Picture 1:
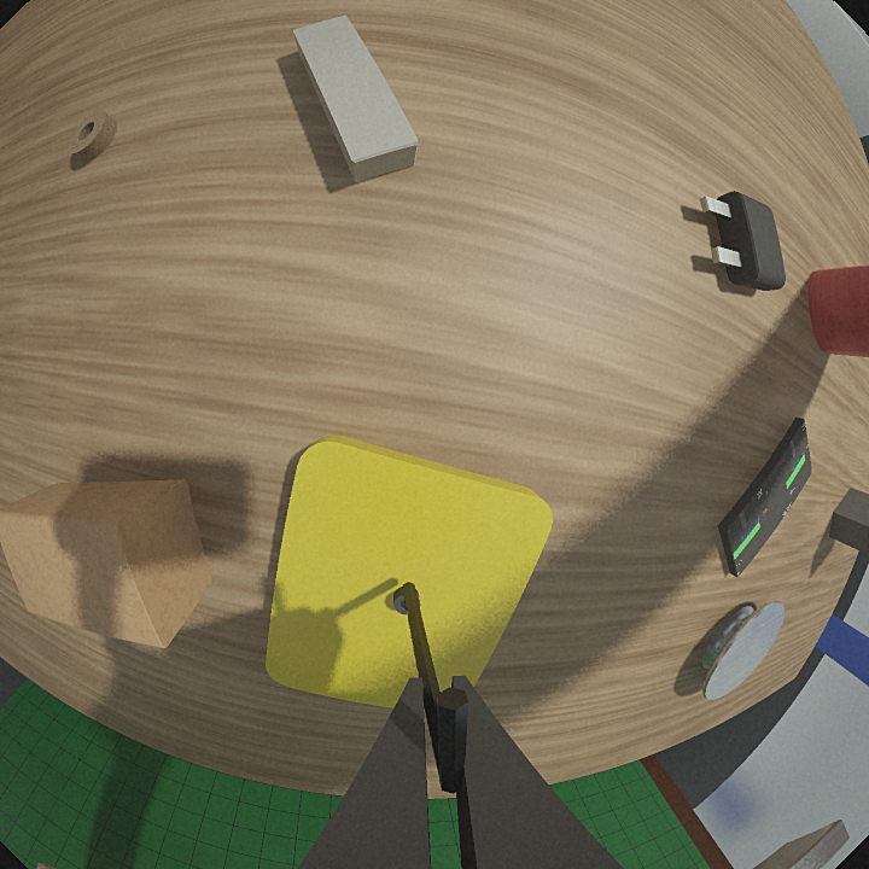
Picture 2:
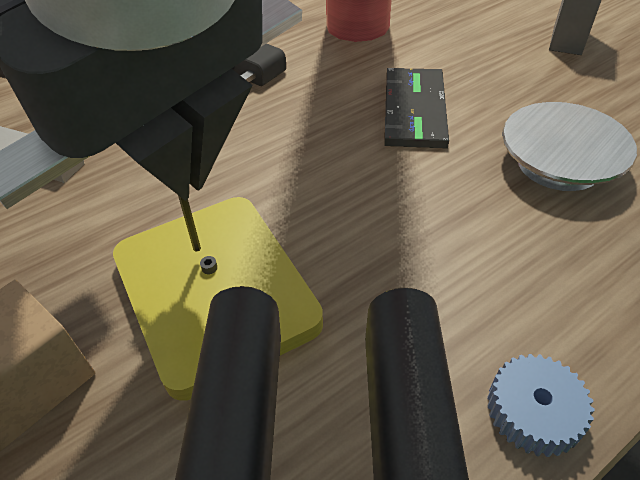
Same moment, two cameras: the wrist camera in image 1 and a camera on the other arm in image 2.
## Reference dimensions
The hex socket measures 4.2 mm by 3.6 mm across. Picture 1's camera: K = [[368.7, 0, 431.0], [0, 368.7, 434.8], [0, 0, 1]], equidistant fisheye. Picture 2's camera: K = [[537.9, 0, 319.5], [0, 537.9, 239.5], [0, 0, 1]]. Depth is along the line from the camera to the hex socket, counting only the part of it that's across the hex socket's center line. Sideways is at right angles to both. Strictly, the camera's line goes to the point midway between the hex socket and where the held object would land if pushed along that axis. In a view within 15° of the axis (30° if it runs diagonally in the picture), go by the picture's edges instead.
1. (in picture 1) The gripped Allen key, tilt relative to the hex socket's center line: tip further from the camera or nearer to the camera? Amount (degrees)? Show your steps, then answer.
Tip at (408, 586)
50 mm back along its center line: (438, 724)
If it were straight, that would be at (427, 730)
The difference has a component of 4.1 px nearer to the camera
At about 2.89 px/mm, that's 4.1 / 2.89 = 1.4 mm
Its back end leans asin(1.4 / 50) = 2° that way, so its tip points further from the camera
Answer: 2 deg further
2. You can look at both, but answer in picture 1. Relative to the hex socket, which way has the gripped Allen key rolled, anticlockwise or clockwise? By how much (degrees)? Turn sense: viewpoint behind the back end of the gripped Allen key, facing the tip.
Unclear from this view: probably between 13 deg anticlockwise and 41 deg anticlockwise. I'd look again from closer, or from another side.
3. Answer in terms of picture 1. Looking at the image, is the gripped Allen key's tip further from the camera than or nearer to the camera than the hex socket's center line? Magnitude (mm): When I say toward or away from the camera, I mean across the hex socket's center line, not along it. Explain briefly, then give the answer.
Picture 1: tip at (408, 586), hex socket at (407, 604)
Picture 2: tip at (197, 249), hex socket at (207, 262)
Let g be the gap along the axis, d the offset away from picture 1's camera, and s the offset to the right in picture 1
s ≈ 1.0 mm
In picture 1 it looks -5.3 mm out along the axis: 0.59 g + 0.8 d - 0.01 s = -5.3
In picture 2 it looks 7.6 mm out along the axis: 0.66 g - 0.65 d + 0.37 s = 7.6
Solving: g = 2.6 mm, d = -8.5 mm
Answer: 8.5 mm nearer
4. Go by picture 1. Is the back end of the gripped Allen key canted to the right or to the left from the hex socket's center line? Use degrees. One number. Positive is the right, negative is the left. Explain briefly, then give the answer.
Tip at (408, 586)
50 mm back along its center line: (438, 724)
If it were straight, that would be at (427, 730)
The difference has a component of 11.2 px to the right
At about 5.7 px/mm, that's 11.2 / 5.7 = 2.0 mm
Its back end leans asin(2.0 / 50) = 2° that way, so its tip points to the left
Answer: 2
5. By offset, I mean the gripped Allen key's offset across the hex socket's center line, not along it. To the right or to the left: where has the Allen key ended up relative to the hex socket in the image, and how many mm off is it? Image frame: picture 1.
To the right, 1.0 mm
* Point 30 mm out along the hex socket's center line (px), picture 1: (415, 675)
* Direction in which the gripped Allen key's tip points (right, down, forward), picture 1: [-0.15, -0.14, 0.98]
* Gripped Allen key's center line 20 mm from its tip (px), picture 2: (189, 220)
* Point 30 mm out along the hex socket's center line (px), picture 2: (195, 220)
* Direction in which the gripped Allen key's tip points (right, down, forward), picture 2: [0.03, 0.70, 0.71]
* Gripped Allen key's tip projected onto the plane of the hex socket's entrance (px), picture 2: (198, 252)
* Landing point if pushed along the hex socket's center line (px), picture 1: (408, 582)
